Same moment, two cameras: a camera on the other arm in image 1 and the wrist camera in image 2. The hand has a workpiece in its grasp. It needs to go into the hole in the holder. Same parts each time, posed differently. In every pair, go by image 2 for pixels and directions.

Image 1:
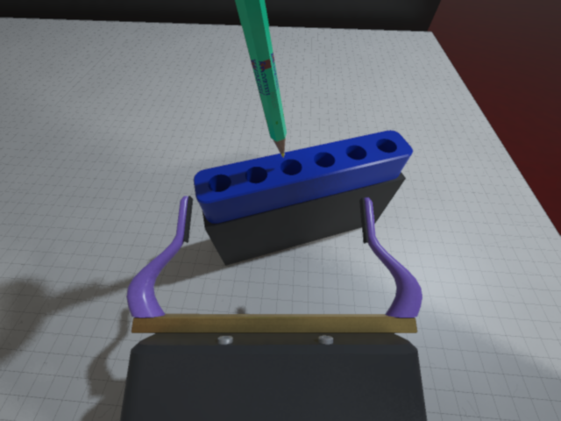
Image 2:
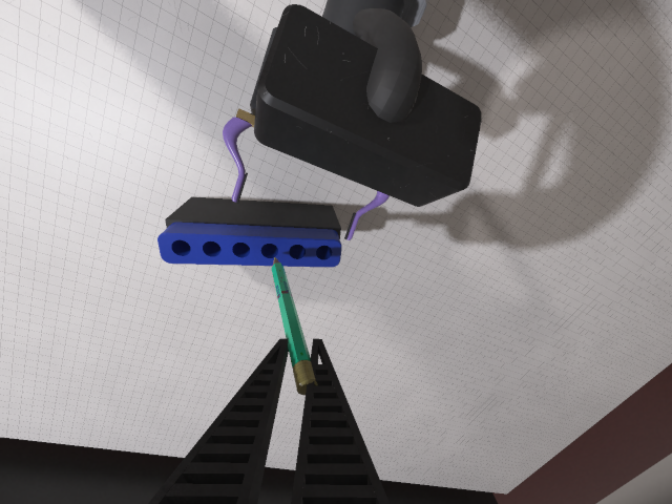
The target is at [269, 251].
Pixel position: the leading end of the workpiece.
[275, 257]

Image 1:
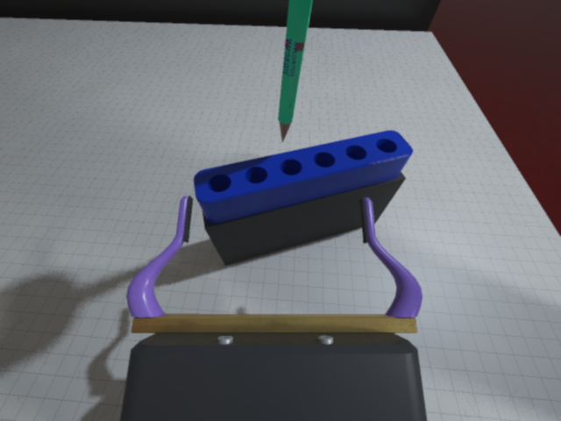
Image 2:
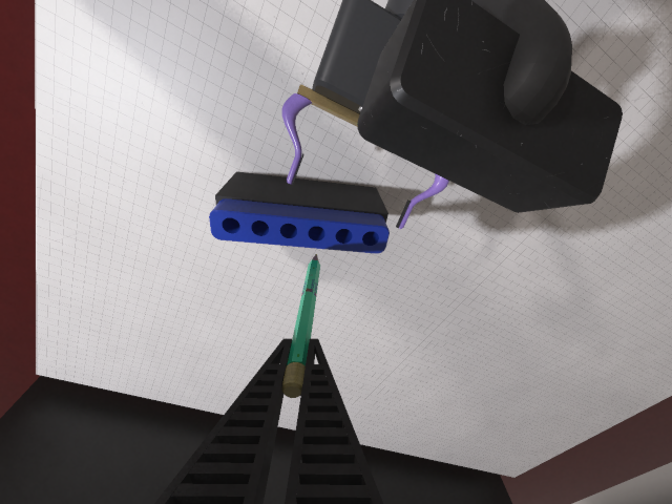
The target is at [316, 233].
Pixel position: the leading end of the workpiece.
[316, 254]

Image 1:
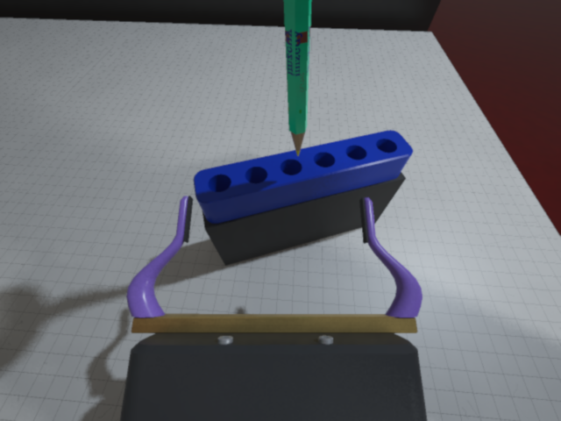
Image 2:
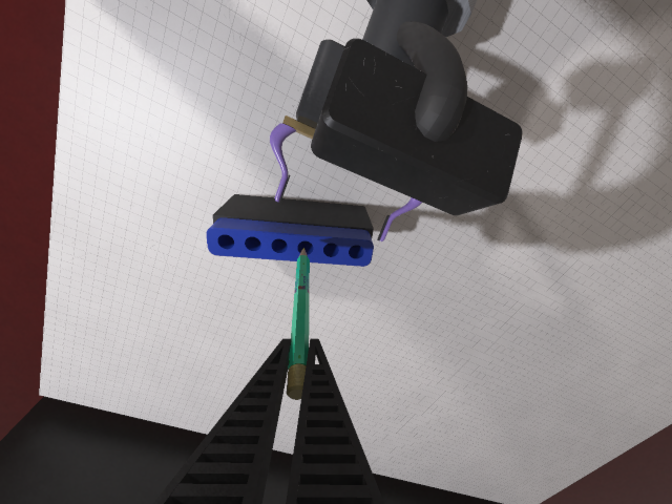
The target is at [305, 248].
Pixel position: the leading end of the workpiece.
[303, 248]
